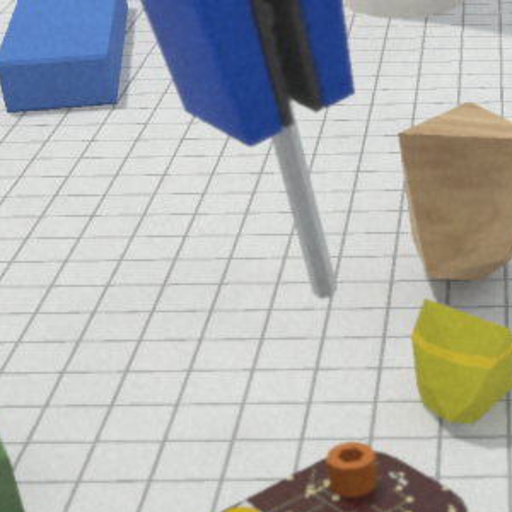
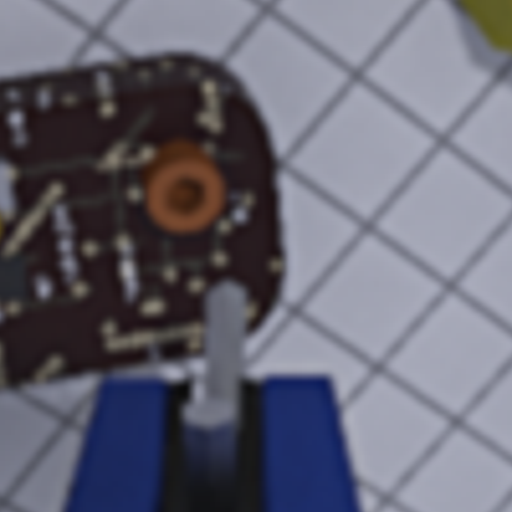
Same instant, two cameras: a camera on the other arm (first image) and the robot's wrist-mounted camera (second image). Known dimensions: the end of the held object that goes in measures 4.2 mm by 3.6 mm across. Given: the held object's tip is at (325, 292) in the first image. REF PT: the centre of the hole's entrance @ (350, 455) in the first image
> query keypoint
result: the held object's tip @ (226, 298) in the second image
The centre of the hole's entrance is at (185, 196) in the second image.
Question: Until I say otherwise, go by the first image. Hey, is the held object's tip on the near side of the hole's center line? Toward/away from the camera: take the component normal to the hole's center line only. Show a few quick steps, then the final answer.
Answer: The first image: tip at (325, 292), hole at (350, 455)
The second image: tip at (226, 298), hole at (185, 196)
Let g be the gap along the axis, d the offset away from the first image's camera, and s the offset to the right in the first image
s ≈ -1.6 mm
In the first image it looks 27.1 mm out along the axis: 0.83 g + 0.56 d = 27.1
In the second image it looks 10.8 mm out along the axis: 0.41 g - 0.6 d + 0.69 s = 10.8
Solving: g = 31.5 mm, d = 1.7 mm
=> No

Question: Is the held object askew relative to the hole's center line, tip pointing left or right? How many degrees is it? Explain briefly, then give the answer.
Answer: Tip at (325, 292)
20 mm back along its center line: (298, 186)
If it were straight, that would be at (314, 177)
The difference has a component of 16.3 px left
At about 6.47 px/mm, that's 16.3 / 6.47 = 2.5 mm
Its rear end leans asin(2.5 / 20) = 7° that way, so its tip points right
=> Right, 7°

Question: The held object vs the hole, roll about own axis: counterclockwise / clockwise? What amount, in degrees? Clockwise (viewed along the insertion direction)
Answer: Unclear from this view: somewhere between 28° clockwise and 3° counterclockwise. I'd look again from closer, or from another side.

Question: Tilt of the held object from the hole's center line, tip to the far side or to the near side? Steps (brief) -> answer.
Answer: If it were straight, the held object would be seen about 63° from end-on
It's seen about 56° from end-on
Its rear end leans 63 - 56 = 7° to the near side, so its tip points to the far side
=> Far side

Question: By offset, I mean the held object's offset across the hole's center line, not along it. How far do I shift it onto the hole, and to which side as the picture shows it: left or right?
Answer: 1.6 mm to the right

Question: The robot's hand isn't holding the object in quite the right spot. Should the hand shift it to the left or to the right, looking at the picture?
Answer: It should shift it to the right.
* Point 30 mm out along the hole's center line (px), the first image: (336, 304)
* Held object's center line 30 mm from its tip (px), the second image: (221, 468)
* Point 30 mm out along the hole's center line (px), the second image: (228, 314)
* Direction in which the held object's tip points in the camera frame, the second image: [-0.06, -0.61, 0.79]
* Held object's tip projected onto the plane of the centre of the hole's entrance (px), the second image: (182, 177)
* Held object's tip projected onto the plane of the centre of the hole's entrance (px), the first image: (341, 450)
